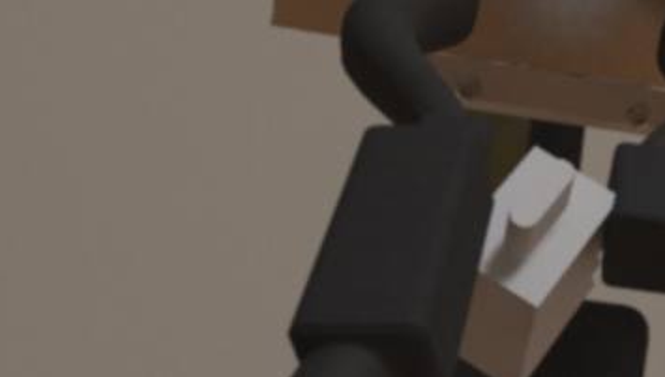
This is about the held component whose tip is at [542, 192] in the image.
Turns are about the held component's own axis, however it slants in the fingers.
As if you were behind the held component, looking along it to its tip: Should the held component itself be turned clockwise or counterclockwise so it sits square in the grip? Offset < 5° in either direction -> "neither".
clockwise
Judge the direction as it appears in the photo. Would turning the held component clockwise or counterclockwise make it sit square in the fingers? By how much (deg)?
counterclockwise, 26.3°
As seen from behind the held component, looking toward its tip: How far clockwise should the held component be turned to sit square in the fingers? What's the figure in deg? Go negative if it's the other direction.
26.3
